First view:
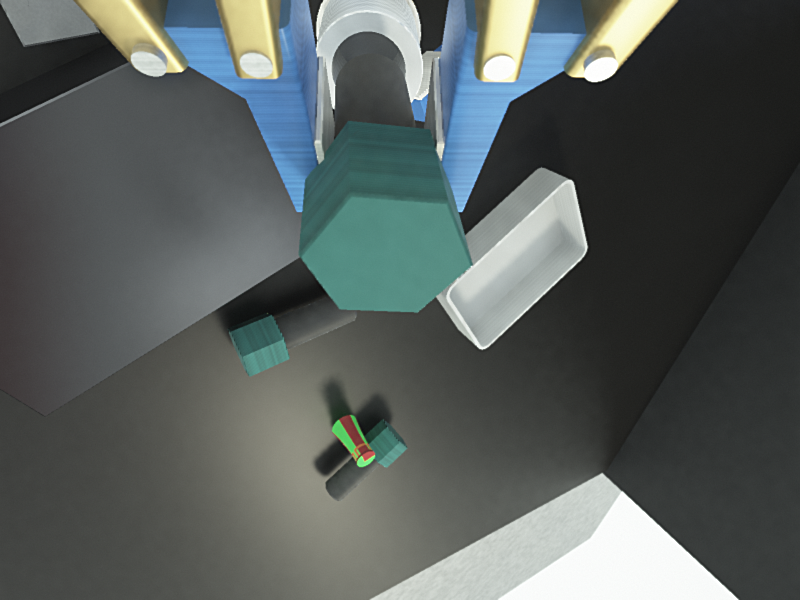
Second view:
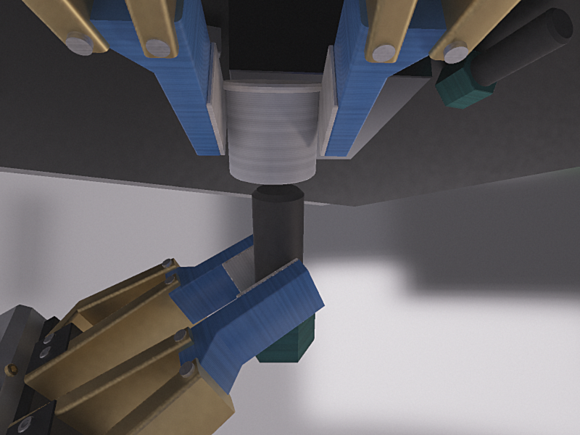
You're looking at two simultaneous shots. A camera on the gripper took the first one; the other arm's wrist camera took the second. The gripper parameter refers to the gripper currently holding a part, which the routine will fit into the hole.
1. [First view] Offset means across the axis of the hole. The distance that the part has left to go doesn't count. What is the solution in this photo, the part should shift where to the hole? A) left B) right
A
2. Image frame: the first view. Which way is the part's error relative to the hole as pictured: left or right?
Right
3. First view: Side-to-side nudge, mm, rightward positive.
-1 mm
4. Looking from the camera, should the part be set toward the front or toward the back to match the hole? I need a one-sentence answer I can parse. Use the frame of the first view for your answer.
It should be set toward the front.
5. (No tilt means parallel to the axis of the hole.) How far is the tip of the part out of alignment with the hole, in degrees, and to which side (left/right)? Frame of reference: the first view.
2 degrees, left
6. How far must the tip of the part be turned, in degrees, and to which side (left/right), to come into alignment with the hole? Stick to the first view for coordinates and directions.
2 degrees, right
